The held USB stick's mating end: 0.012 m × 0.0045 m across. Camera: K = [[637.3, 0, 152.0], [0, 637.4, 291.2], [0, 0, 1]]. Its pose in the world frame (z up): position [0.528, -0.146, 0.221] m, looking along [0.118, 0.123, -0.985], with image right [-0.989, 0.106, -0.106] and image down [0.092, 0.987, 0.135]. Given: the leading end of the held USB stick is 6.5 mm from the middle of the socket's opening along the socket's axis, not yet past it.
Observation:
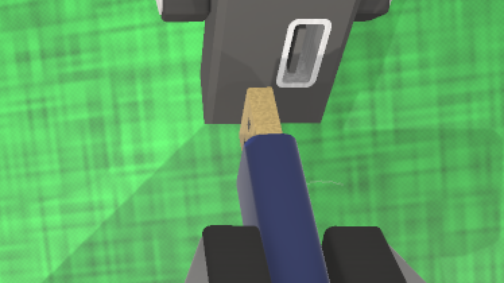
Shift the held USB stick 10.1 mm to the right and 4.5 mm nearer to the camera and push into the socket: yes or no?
No. Tilt the held USB stick's tail end 2.3 degrees to the left, pivoting on its tip. Then make that move, and slide it straight in.
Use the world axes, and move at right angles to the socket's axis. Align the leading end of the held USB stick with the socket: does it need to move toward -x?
Yes
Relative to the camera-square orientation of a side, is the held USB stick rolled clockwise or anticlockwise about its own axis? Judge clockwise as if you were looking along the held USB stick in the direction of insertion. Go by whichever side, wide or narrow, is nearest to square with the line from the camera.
Clockwise
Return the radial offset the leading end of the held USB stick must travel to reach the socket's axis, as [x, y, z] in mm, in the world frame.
[-9.3, -3.7, 4.7]
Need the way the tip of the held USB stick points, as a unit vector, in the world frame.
[0.04, -0.80, -0.60]
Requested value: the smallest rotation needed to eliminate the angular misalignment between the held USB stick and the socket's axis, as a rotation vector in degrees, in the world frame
[1, 1, -2]
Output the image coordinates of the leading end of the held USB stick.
(254, 111)
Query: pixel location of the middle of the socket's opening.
(302, 55)
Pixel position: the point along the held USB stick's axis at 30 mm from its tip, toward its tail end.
(281, 246)
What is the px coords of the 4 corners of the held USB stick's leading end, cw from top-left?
(247, 86), (272, 86), (261, 134), (238, 135)
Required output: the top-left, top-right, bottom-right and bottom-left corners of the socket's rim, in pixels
(295, 24), (325, 24), (309, 82), (281, 83)
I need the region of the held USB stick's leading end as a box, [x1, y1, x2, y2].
[238, 86, 272, 135]
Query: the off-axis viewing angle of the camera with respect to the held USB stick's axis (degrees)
45.9 degrees
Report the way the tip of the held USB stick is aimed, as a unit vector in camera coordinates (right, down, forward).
[-0.06, -0.86, 0.50]
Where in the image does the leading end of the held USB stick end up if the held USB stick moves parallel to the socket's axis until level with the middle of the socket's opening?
(251, 87)
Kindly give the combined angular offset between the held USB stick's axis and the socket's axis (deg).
2.6 degrees
